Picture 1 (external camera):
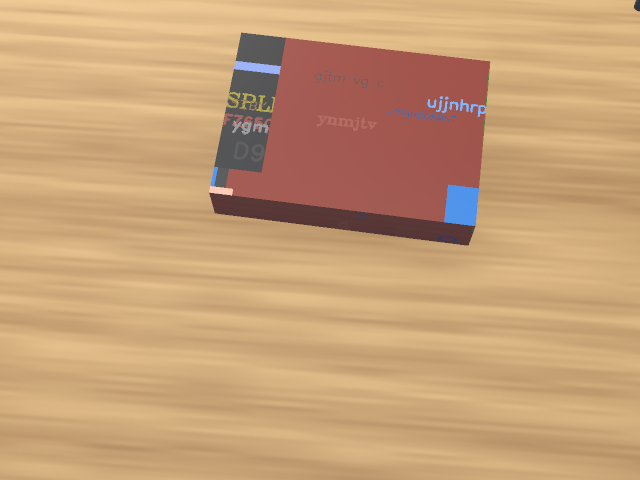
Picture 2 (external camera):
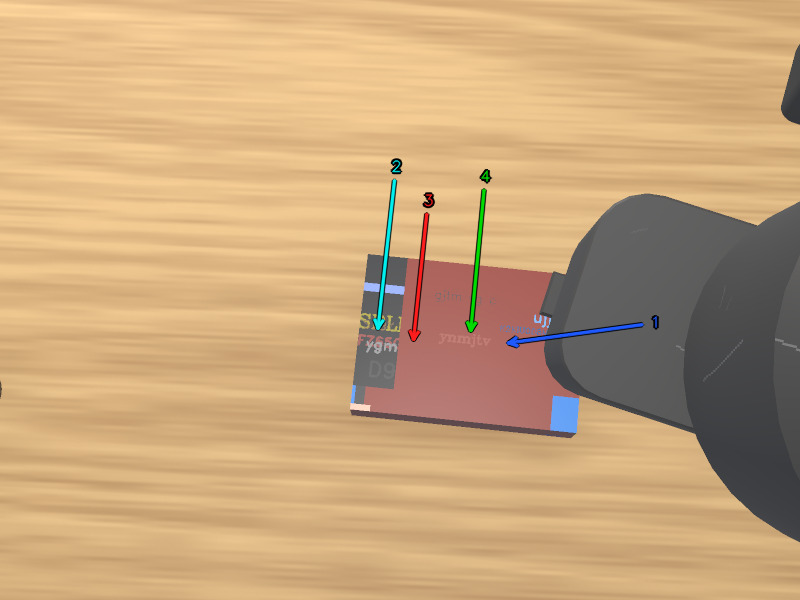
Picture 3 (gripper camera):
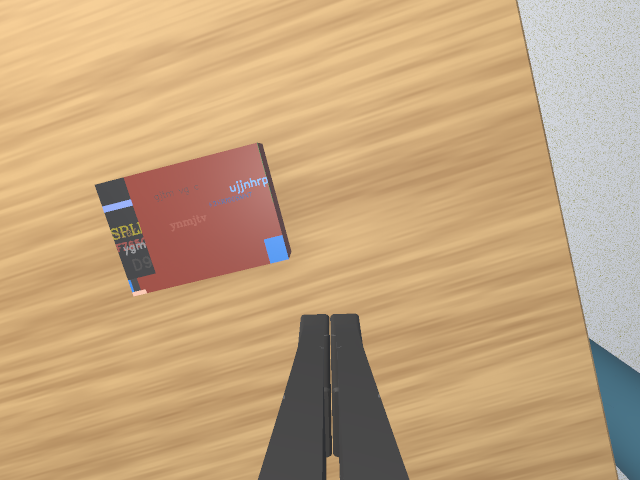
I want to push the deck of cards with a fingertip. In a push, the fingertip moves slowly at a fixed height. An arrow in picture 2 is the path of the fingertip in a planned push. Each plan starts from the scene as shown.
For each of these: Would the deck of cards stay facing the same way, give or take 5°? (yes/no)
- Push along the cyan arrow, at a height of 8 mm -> no
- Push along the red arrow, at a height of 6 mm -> no
